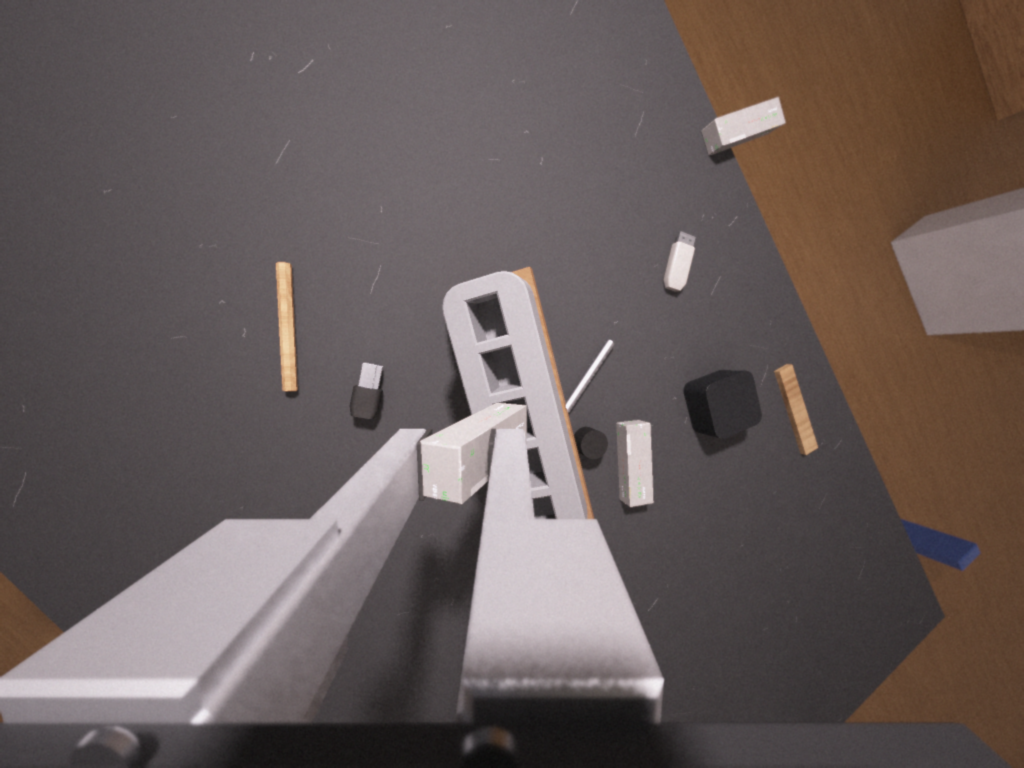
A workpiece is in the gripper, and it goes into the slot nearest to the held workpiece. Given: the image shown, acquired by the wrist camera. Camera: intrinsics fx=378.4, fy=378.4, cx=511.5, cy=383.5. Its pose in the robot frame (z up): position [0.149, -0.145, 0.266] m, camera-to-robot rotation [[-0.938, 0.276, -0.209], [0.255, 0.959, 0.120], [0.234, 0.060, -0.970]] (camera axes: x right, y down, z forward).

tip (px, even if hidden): (511, 424)
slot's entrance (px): (513, 421)
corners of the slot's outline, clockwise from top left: (493, 405), (523, 398), (534, 437), (504, 443)
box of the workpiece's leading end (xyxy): [498, 403, 525, 444]
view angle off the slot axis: 19 deg
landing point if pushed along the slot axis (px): (515, 419)
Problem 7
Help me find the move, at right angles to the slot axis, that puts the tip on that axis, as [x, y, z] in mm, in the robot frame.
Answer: [0.8, 0.9, -0.4]
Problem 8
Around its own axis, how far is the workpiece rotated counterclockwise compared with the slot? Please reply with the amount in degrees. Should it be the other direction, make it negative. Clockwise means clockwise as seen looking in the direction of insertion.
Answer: -15
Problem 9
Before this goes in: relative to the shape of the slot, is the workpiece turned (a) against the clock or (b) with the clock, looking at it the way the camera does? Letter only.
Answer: b
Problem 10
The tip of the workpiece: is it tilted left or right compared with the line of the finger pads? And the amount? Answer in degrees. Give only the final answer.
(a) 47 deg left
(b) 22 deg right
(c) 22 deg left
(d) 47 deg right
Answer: b
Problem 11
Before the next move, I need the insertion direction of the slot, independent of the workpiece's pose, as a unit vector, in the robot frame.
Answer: [-0.42, 0.00, -0.91]
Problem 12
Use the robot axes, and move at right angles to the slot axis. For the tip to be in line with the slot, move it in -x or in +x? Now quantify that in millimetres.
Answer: 0.8 mm +x
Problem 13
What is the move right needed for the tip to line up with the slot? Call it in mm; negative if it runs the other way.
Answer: -0.6
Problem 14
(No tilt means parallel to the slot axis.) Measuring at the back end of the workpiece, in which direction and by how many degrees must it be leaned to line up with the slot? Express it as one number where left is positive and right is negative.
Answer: -12°
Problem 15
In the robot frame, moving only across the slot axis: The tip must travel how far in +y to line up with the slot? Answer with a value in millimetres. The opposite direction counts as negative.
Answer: 0.9
